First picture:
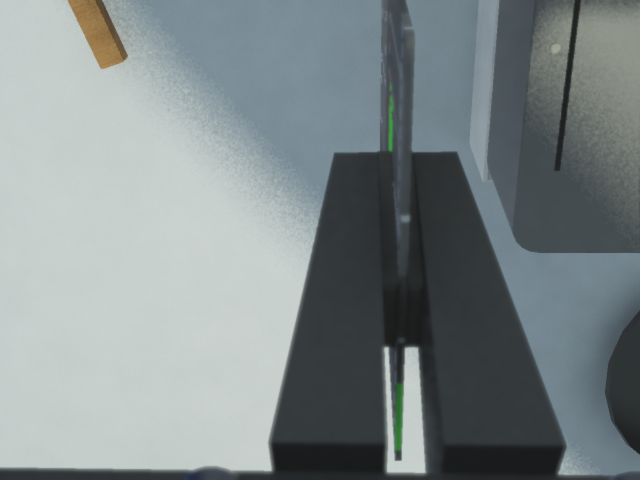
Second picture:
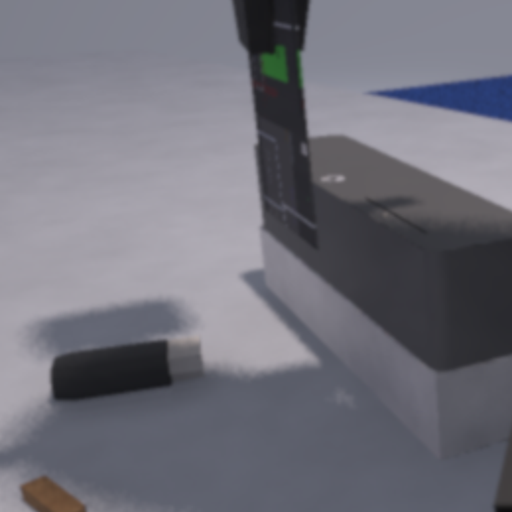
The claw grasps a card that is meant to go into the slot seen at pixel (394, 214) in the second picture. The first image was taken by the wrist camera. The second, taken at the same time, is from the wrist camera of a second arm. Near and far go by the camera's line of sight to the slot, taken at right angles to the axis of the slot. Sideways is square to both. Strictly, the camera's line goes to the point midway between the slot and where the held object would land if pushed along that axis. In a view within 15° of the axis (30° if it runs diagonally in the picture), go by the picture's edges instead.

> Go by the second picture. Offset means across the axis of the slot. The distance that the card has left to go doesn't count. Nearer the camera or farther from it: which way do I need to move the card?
Farther from it.
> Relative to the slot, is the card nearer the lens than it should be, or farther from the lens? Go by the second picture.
Nearer
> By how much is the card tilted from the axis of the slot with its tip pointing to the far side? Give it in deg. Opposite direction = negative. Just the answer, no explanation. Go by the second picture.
0
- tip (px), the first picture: (383,68)
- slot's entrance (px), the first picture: (572,47)
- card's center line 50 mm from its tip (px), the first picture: (391,158)
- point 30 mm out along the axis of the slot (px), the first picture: (613,91)
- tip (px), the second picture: (290,228)
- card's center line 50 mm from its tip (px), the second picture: (274,76)
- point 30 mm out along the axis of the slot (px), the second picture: (388,131)
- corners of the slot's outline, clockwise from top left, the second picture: (365,198), (368,198), (427,231), (423,232)
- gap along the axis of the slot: 2 mm
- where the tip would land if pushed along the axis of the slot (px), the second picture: (290,233)
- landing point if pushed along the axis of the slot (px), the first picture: (382,66)
